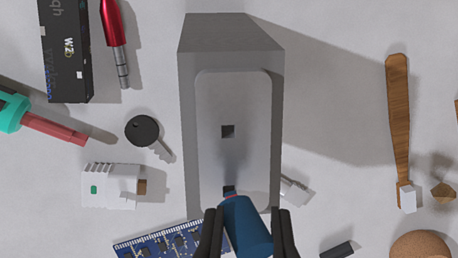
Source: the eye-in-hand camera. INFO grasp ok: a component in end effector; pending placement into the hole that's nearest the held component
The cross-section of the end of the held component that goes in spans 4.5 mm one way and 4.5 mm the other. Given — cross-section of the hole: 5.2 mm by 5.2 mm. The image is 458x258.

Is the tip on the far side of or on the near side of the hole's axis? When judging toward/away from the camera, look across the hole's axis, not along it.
far side

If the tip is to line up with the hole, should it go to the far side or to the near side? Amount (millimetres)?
1.2 mm to the near side

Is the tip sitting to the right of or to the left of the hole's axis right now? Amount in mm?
0.2 mm left

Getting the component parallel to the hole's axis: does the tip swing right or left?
right

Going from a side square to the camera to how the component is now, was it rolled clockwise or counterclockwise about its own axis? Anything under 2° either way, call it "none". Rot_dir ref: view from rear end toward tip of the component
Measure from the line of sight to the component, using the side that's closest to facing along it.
clockwise

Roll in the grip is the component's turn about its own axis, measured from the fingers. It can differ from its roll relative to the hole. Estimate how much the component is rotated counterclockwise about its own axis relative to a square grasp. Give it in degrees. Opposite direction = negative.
8

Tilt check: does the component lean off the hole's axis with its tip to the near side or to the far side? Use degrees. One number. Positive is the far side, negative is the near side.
1

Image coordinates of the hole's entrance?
(229, 191)

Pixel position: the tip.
(229, 194)

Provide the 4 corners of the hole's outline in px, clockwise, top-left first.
(222, 186), (236, 185), (236, 196), (223, 197)

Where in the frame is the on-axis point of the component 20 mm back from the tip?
(244, 225)

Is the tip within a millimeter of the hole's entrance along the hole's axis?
yes

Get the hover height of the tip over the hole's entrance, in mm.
0.4

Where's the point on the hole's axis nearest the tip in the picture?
(229, 191)

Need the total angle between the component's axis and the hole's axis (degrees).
10
